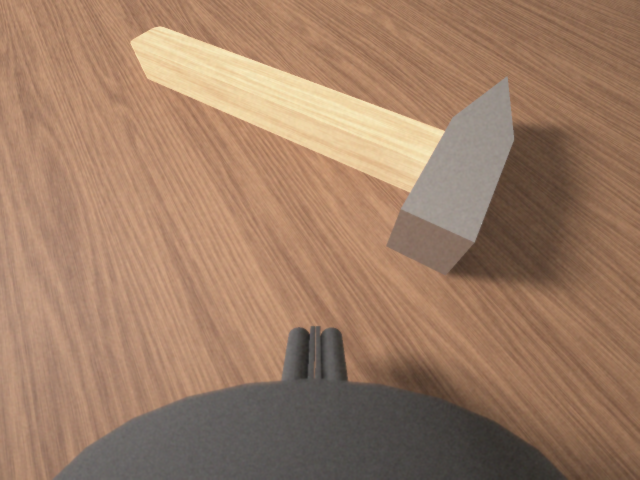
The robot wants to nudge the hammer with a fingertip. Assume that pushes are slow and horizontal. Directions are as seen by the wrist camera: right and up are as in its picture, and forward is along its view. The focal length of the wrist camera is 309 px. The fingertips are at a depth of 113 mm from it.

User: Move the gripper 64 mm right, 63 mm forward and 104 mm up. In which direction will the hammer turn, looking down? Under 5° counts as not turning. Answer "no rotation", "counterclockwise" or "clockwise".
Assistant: clockwise

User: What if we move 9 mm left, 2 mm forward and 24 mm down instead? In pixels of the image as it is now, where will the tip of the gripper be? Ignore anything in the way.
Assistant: (290, 402)
